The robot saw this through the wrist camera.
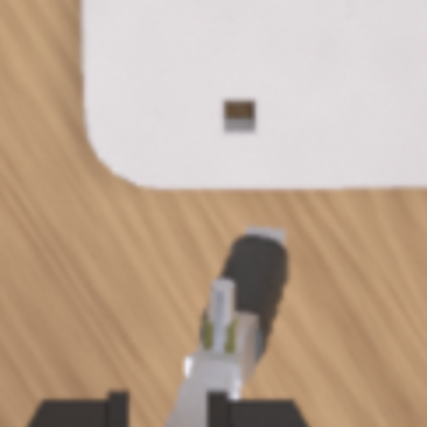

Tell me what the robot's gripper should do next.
Tilt the held fitting's back end 13° right and 2° to the far side, pivoting on its tip. Shift the held fitting 1.1 mm left and 3.8 mm to the near side. Then guide it straight in.
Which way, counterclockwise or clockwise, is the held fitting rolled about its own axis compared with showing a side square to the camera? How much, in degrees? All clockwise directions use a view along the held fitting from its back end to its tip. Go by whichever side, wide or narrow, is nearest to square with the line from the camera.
Can't tell exactly from this view: probably between 5° clockwise and 23° counterclockwise. A closer look or another angle would help.
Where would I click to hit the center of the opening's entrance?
[239, 116]
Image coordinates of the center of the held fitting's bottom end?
[266, 244]
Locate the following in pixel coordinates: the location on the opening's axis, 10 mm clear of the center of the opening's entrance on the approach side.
[243, 146]
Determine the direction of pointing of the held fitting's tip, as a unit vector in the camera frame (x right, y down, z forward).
[0.24, -0.21, 0.95]
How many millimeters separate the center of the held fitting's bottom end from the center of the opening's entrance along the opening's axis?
30.0 mm
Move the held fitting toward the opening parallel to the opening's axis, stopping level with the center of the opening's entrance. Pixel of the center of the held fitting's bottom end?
[251, 141]
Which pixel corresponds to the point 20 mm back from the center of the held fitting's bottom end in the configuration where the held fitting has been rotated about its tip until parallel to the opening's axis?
[280, 337]
